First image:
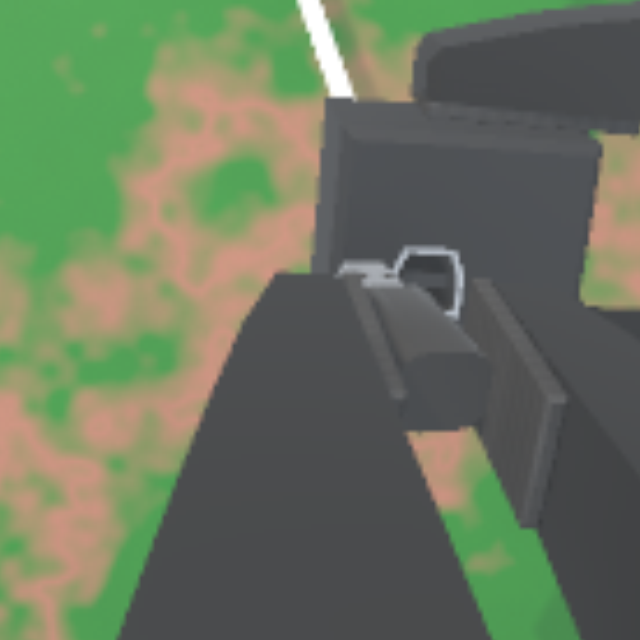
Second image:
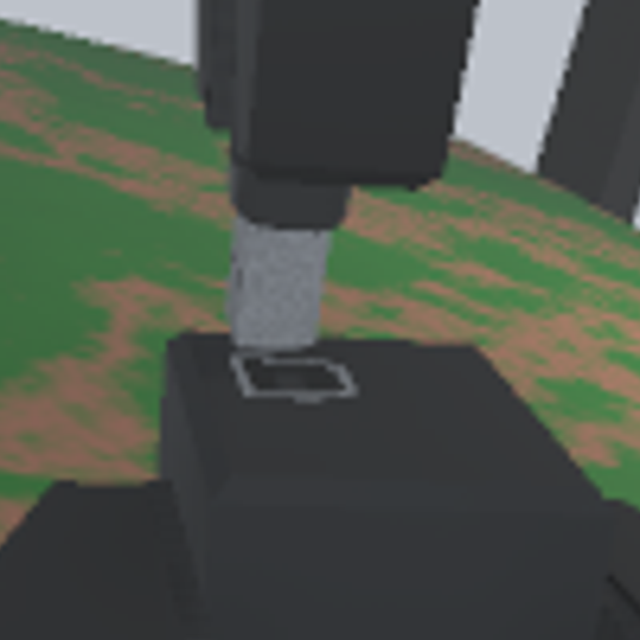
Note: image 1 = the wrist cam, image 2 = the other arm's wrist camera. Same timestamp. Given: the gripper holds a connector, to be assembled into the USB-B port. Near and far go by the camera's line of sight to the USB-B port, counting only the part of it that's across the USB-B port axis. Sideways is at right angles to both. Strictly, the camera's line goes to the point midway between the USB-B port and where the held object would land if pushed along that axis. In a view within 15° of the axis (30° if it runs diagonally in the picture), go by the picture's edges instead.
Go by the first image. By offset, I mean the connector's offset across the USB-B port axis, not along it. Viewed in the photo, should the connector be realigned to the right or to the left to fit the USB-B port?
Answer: Right
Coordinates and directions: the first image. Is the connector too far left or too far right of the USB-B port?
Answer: left
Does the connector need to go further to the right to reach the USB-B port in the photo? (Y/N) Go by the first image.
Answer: Y
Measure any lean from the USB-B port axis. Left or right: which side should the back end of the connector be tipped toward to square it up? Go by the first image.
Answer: Left
